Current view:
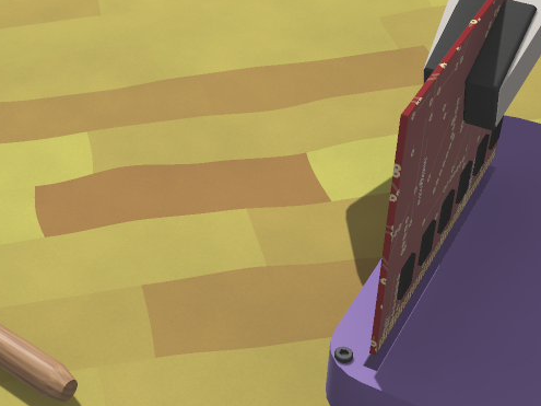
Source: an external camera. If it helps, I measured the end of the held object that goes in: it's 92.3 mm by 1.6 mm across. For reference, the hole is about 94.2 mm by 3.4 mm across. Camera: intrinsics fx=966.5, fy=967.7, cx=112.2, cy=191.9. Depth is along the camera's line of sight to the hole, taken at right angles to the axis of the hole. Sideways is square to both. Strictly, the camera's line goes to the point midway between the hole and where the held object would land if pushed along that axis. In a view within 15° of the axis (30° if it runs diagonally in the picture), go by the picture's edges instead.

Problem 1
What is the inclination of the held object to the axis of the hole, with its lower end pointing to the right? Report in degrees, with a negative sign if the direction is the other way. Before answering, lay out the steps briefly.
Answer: Lower end at [438, 244]
50 mm back along its center line: [466, 88]
If it were straight, that would be at [468, 88]
The difference has a component of 1.6 px to the left
At about 4.4 px/mm, that's 1.6 / 4.4 = 0.4 mm
Its rear end leans asin(0.4 / 50) = 0° that way
So: 0
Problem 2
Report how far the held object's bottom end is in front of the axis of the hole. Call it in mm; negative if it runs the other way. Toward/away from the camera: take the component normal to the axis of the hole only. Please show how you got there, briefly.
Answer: Lower end at [438, 244], hole at [437, 255]
Gap along the axis ≈ 4.7 mm
Pushed straight in, it lands at [436, 257]
Its miss has a component of 1.8 px toward the viewer
Scale that way ≈ 2.39 px/mm
Offset = 1.8 / 2.39 = 0.8 mm
So: 0.8
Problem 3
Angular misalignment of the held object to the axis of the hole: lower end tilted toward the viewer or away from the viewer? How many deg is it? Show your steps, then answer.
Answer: Lower end at [438, 244]
50 mm back along its center line: [466, 88]
If it were straight, that would be at [468, 88]
The difference has a component of 0.0 px toward the viewer
At about 2.22 px/mm, that's 0.0 / 2.22 = 0.0 mm
Its rear end leans asin(0.0 / 50) = 0° that way
So: 0 degrees
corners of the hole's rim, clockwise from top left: [484, 164], [496, 167], [377, 369], [364, 363]
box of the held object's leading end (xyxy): [373, 158, 492, 349]
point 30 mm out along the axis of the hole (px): [453, 168]
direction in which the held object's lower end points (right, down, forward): [0.08, 0.78, 0.62]
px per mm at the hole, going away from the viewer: 2.4
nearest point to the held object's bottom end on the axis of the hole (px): [439, 242]
